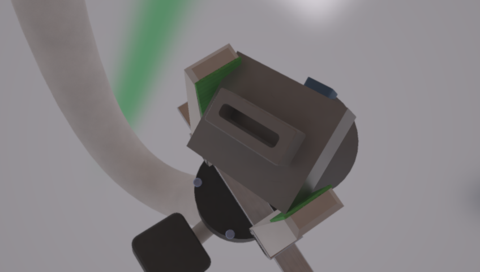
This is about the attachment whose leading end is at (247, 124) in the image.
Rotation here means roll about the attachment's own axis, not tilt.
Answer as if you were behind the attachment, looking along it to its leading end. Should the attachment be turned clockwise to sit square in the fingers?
no

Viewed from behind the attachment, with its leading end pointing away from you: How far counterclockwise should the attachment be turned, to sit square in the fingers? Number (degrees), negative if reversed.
+25

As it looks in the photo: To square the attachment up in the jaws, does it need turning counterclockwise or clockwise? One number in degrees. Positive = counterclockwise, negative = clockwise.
-25
